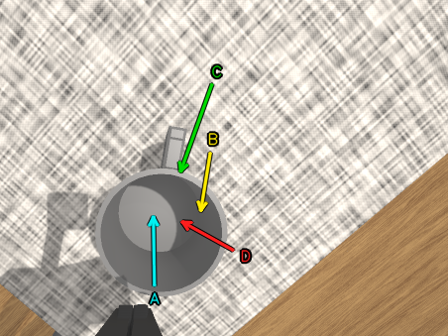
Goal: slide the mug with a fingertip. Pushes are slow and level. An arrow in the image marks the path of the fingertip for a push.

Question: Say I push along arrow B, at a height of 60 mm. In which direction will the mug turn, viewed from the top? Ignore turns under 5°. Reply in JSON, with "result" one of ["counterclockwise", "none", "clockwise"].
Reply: {"result": "clockwise"}
